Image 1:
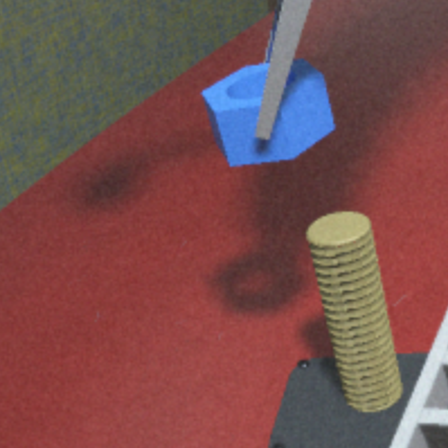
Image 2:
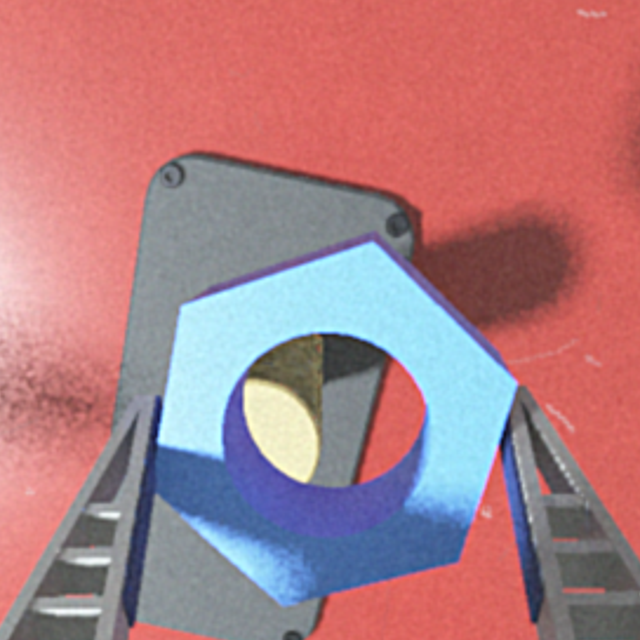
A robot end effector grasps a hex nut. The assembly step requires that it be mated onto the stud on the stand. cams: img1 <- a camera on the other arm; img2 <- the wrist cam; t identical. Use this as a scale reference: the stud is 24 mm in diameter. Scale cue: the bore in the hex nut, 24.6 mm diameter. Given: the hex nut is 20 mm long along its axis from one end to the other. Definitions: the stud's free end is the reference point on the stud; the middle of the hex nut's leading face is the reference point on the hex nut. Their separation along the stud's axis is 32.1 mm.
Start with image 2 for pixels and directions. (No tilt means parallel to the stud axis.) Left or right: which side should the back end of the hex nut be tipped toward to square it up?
Right
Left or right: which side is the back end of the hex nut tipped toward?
Left
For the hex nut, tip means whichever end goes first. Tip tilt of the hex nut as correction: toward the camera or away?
As correction, the tip should be tilted 2.2° toward the camera.
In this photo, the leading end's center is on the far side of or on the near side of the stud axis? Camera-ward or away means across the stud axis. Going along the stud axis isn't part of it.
near side
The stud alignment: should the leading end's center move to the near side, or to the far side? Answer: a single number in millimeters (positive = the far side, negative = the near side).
18
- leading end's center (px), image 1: (274, 136)
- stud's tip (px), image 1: (338, 226)
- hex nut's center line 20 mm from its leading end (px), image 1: (261, 84)
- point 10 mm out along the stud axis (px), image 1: (333, 201)
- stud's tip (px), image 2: (253, 447)
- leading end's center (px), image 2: (334, 400)
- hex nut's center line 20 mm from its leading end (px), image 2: (325, 437)
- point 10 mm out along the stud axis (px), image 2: (250, 465)
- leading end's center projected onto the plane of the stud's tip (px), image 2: (332, 348)
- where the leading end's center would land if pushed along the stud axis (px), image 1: (291, 217)
